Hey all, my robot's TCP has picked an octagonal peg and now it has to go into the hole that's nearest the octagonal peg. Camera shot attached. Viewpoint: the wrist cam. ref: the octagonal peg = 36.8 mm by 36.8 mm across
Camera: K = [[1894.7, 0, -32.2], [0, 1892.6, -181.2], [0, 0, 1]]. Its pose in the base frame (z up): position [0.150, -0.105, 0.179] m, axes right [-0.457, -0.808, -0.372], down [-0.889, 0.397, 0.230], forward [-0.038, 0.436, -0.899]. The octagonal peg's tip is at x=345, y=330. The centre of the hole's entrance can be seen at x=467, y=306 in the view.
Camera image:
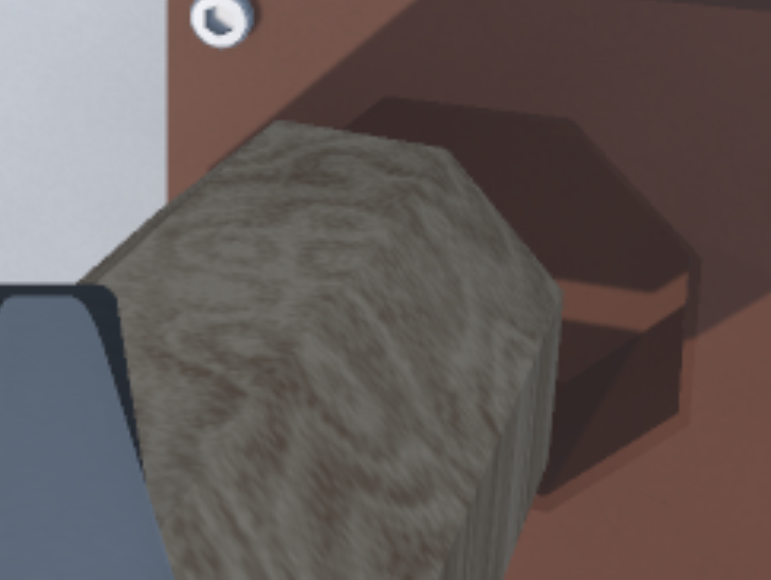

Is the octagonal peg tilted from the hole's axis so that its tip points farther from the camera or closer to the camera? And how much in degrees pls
farther, 5°
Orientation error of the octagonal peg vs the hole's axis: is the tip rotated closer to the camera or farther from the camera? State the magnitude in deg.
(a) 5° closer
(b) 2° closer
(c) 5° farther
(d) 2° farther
c
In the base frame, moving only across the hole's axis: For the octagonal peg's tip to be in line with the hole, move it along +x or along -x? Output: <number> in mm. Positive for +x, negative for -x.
-4.6
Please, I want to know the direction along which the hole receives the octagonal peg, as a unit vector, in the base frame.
[0.00, 0.00, -1.00]
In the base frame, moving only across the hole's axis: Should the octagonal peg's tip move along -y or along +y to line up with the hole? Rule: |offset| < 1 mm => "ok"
-y
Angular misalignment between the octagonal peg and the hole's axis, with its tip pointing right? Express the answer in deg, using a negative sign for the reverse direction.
5
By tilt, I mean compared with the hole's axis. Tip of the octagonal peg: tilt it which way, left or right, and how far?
5° to the left
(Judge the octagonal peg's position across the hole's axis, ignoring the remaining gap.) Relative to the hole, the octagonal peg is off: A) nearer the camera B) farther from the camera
B
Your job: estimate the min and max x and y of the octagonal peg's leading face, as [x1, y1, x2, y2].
[150, 124, 561, 534]
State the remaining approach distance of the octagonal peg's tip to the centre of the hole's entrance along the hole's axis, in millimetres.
8.1 mm
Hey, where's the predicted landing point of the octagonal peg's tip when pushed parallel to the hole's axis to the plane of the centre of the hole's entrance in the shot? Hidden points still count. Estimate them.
x=362, y=289
